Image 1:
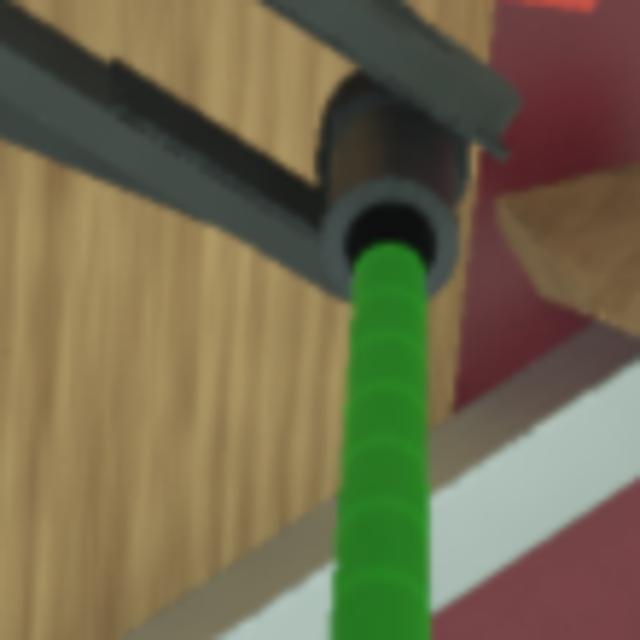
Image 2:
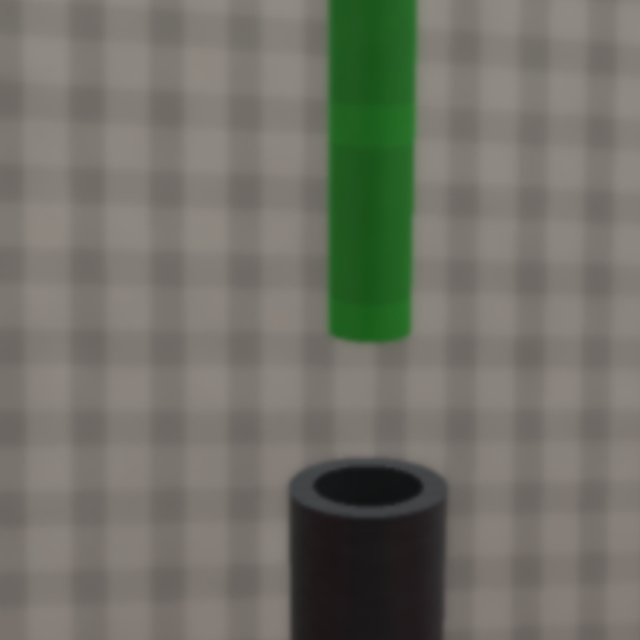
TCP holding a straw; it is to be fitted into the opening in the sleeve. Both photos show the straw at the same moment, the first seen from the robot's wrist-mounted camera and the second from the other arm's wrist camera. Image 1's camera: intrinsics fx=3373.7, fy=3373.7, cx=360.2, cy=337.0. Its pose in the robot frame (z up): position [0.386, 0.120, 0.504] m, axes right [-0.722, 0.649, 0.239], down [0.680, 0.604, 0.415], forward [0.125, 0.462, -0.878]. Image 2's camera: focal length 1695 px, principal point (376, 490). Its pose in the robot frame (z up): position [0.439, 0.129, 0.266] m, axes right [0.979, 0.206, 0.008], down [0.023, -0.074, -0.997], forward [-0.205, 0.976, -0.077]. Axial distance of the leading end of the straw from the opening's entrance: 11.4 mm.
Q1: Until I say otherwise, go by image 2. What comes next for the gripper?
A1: It's lined up and straight, so push it straight in.
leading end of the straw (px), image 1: (389, 279)
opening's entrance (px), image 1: (390, 245)
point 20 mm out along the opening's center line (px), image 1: (388, 306)
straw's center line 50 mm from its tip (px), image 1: (384, 466)
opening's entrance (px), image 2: (368, 485)
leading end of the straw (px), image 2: (369, 331)
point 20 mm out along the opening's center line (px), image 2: (371, 207)
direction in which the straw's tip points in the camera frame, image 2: [-0.01, 0.93, 0.38]
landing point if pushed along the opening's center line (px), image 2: (368, 485)
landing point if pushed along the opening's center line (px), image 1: (390, 245)
